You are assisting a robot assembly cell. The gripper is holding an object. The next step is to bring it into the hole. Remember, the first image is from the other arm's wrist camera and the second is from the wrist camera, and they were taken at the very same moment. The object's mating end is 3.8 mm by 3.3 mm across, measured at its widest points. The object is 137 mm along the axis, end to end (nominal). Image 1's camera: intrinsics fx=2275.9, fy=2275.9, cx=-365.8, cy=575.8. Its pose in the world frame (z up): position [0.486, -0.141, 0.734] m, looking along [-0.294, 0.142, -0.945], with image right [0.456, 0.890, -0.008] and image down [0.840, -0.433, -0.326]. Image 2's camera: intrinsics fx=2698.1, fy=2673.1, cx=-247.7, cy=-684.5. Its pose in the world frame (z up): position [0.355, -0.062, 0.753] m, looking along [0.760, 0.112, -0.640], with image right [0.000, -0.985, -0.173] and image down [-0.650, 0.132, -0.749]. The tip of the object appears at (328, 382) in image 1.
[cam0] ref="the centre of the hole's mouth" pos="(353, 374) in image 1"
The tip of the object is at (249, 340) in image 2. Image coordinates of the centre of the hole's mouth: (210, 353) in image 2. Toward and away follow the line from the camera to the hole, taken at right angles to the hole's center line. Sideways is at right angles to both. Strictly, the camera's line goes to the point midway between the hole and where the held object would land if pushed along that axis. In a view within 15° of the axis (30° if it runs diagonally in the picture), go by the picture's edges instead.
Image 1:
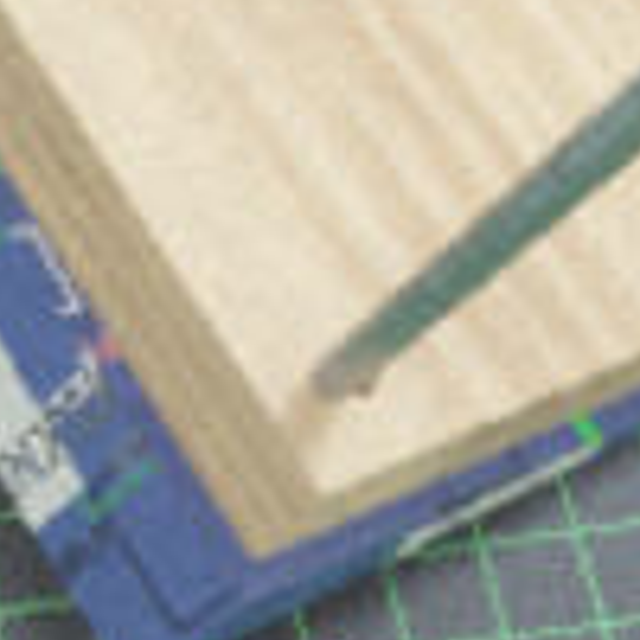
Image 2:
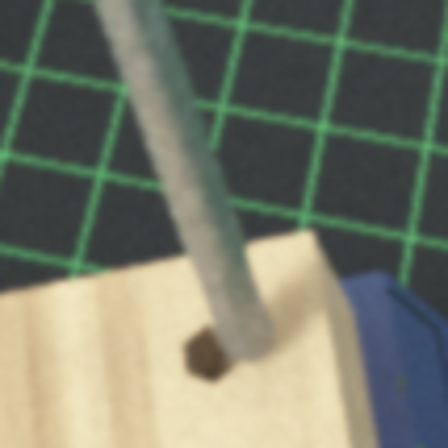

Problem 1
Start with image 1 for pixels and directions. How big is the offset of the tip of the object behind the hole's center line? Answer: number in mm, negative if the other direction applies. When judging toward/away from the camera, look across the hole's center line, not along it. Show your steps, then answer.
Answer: Image 1: tip at (328, 382), hole at (353, 374)
Image 2: tip at (249, 340), hole at (210, 353)
Let g be the gap along the axis, d the offset away from image 1's camera, and s the offset to the right in image 1
s ≈ -0.9 mm
In image 1 it looks -1.6 mm out along the axis: 0.65 g + 0.76 d = -1.6
In image 2 it looks 2.7 mm across the axis (right is positive): -1.0 d + 0.04 s = 2.7
Solving: g = 0.7 mm, d = -2.7 mm
So: -2.7

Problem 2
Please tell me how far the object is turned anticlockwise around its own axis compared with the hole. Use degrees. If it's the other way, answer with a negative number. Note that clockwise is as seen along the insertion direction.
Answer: 0

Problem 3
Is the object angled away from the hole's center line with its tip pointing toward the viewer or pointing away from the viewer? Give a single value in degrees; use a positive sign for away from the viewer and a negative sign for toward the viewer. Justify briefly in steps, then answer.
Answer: If it were straight, the object would be seen about 40° from end-on
It's seen about 34° from end-on
Its tail end leans 40 - 34 = 6° toward the viewer, so its tip points away from the viewer
So: 6
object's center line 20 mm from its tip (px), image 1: (462, 266)
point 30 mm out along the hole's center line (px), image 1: (574, 141)
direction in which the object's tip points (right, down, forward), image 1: [-0.15, 0.30, 0.94]
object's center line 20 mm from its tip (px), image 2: (185, 161)
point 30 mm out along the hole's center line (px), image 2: (75, 124)
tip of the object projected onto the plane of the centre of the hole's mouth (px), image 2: (251, 345)
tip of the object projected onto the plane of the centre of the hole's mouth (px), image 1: (324, 387)

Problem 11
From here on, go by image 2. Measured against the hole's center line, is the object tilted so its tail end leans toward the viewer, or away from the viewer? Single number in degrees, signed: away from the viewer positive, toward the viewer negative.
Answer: 3
